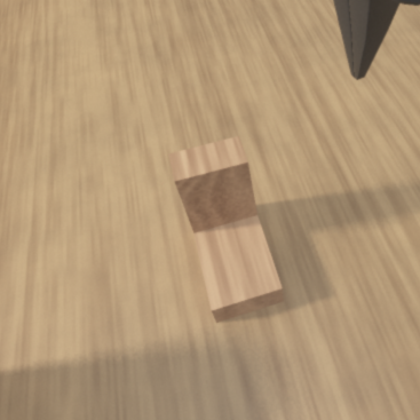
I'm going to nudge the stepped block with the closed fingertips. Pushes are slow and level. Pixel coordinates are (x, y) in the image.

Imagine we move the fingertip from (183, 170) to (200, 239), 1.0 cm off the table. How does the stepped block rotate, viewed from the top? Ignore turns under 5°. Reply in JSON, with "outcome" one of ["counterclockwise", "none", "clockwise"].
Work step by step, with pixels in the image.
In the image, it goes mostly down.
The center of mass is at (225, 222). Projected to the push's height, it's at (229, 235).
The push's line passes left of the center of mass.
Pushing down, left of the center of mass, turns it counterclockwise.
Answer: {"outcome": "counterclockwise"}
